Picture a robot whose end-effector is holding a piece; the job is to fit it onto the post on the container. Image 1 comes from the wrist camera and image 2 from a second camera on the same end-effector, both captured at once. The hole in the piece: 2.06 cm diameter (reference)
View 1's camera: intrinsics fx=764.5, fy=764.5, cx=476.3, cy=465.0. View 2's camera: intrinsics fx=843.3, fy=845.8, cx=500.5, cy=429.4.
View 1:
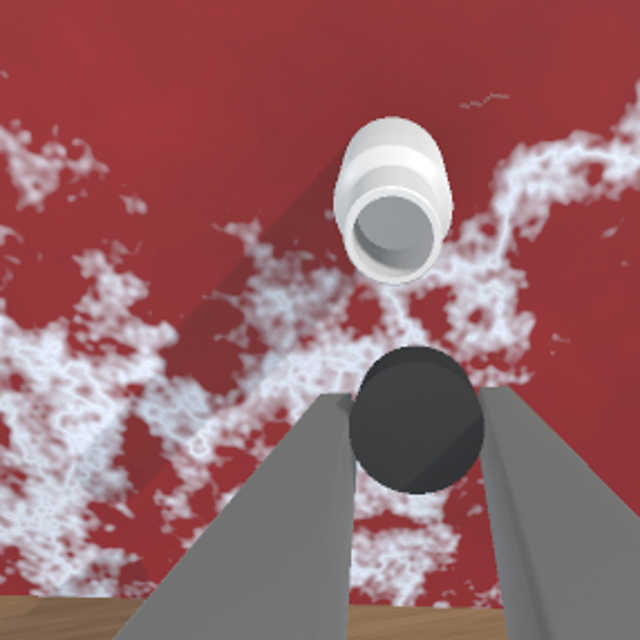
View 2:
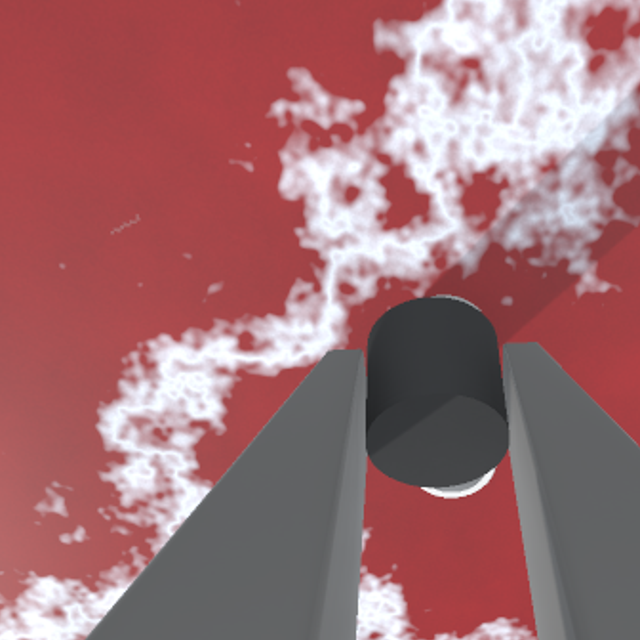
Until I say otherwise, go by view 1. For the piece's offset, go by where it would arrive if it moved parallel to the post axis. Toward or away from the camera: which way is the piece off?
Away from the camera
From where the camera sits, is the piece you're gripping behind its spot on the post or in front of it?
Behind
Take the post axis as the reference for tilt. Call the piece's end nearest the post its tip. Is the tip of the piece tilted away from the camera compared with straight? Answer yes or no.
yes
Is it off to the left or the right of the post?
right
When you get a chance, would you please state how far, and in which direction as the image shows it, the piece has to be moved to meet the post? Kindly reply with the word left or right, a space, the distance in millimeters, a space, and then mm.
left 3.7 mm
